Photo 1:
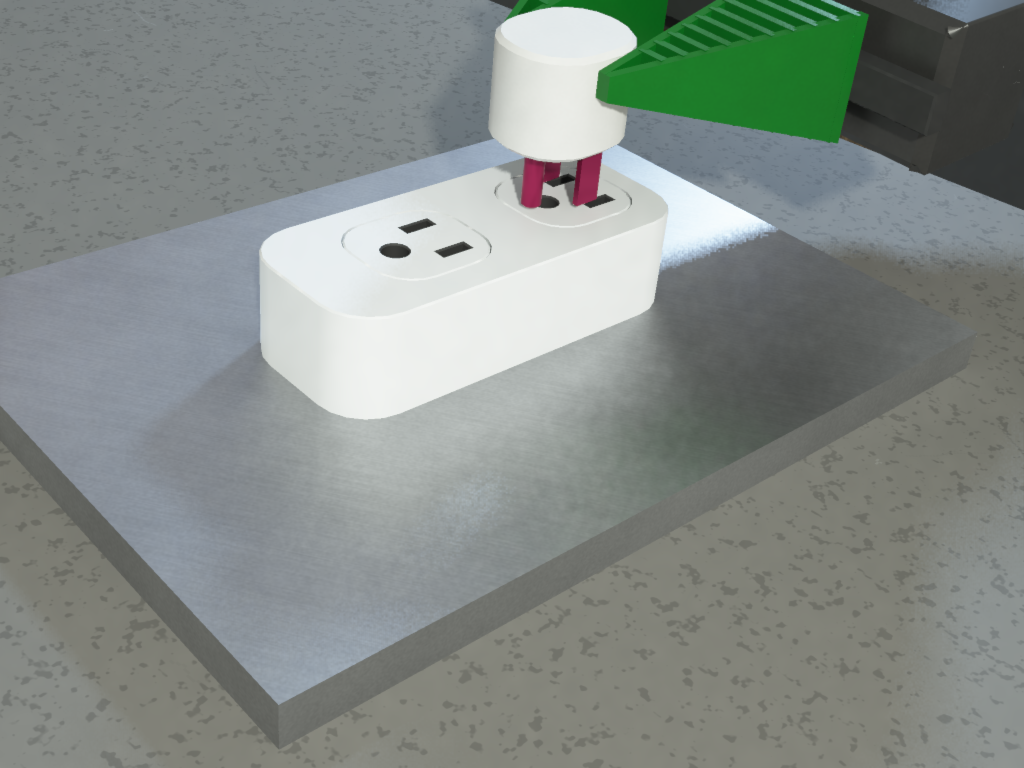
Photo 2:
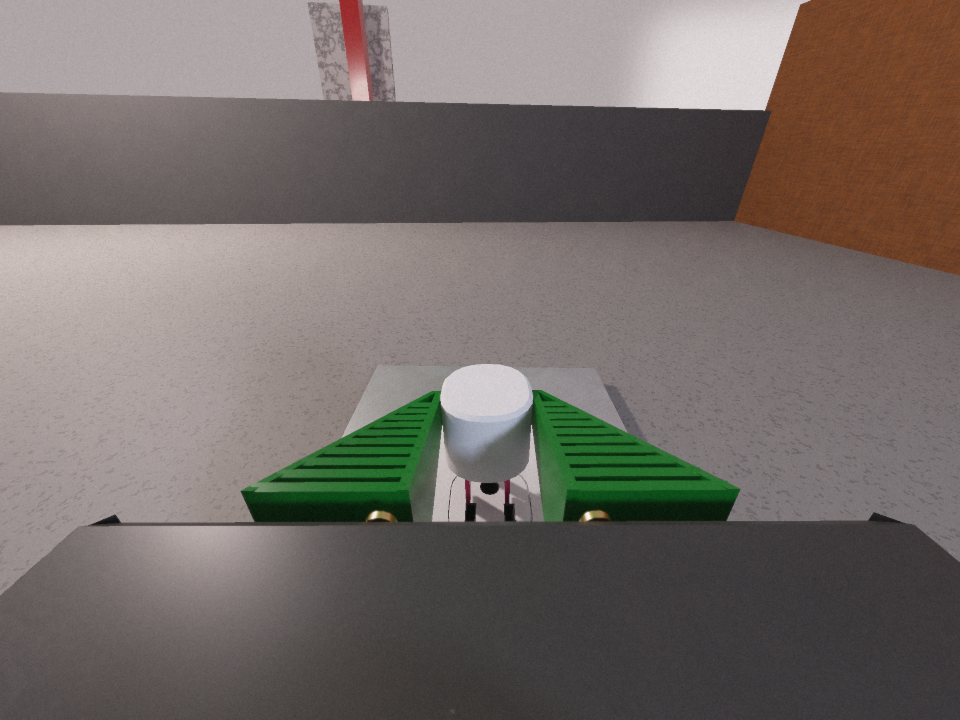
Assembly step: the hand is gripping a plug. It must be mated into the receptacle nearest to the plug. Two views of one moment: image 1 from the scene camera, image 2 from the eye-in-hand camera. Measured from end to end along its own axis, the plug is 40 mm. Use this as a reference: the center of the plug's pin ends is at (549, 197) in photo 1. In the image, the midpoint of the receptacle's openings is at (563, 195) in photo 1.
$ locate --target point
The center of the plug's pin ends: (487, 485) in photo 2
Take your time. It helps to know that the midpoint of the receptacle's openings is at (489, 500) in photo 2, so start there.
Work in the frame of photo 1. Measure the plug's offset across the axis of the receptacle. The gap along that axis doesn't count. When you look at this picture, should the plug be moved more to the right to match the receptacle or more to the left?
right
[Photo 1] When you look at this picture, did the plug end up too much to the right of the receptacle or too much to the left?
left
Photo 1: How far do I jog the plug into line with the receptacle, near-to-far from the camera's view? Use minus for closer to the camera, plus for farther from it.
+4.4 mm
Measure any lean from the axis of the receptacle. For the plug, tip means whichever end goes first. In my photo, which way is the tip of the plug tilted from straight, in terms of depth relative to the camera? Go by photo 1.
Away from the camera
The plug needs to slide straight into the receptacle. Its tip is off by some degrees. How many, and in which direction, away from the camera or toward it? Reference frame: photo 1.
2.7 degrees, away from the camera.
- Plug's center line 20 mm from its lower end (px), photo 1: (557, 118)
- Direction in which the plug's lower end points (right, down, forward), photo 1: [-0.08, 0.80, 0.59]
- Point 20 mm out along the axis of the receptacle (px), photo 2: (491, 457)
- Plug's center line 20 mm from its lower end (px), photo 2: (487, 440)
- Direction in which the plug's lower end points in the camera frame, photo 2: [0.02, 0.88, 0.47]
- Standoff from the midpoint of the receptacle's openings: 1.3 mm
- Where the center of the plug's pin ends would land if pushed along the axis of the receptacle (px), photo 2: (487, 488)
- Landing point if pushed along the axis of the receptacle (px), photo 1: (548, 202)
